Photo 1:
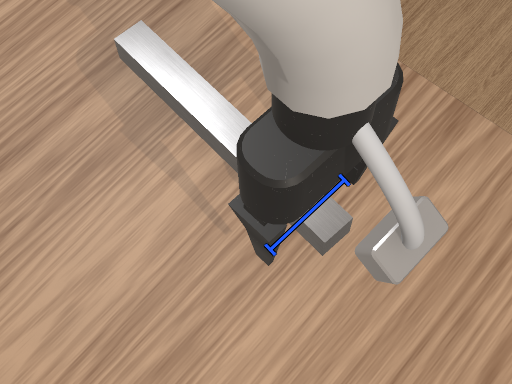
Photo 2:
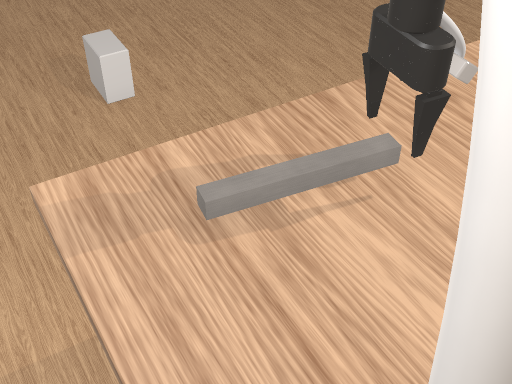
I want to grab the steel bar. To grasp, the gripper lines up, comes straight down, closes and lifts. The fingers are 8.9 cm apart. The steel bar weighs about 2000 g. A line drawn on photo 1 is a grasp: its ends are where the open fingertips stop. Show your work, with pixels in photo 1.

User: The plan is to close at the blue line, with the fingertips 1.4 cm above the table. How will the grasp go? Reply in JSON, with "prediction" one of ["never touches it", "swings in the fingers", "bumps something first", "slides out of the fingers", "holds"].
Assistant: Open fingertips: [270, 249] and [344, 180]
Way in: clear.
The fingers overlap it by 1.5 cm from their tips.
Width at the pads: 3.2 cm
Once gripped, the pads press on it head-on.
Weight: about 2000 g
Center of mass: [226, 131], 10.6 cm horizontally from the middle of where it's gripped
That's more twist than the pads can resist.
Answer: {"prediction": "swings in the fingers"}
